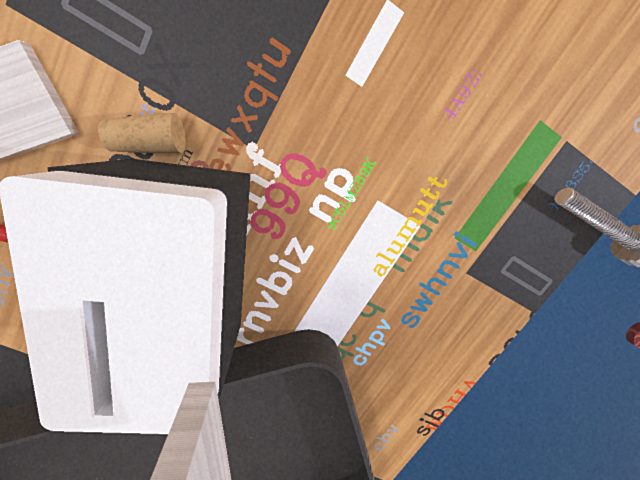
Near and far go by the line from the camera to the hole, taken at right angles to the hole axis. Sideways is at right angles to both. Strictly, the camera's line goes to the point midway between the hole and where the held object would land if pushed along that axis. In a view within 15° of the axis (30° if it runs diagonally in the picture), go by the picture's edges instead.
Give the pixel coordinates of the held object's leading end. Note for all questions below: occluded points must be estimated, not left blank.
[214, 446]

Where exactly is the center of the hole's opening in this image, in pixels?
[97, 363]

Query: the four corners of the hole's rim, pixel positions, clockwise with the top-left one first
[81, 301], [102, 303], [112, 417], [93, 416]

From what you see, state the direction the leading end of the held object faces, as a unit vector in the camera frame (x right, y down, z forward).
[-0.07, -0.39, 0.92]

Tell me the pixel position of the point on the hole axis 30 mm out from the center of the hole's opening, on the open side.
[22, 449]

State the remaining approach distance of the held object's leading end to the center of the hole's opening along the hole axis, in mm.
29 mm

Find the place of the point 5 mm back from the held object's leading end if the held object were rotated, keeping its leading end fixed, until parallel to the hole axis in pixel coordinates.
[209, 465]

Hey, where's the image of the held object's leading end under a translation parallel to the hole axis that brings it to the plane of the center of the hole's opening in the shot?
[234, 368]

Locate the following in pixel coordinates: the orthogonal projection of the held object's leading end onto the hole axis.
[26, 444]

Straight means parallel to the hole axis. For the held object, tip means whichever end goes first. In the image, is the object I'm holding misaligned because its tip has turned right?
No

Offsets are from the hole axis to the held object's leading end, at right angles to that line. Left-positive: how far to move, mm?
41 mm

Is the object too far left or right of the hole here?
right

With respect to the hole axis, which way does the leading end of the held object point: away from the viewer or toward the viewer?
toward

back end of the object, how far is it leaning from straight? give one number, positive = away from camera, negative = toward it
+4.9°

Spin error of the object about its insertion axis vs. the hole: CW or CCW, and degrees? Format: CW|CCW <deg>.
CCW 7.1

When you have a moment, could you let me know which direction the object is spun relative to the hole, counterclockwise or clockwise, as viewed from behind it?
Counterclockwise
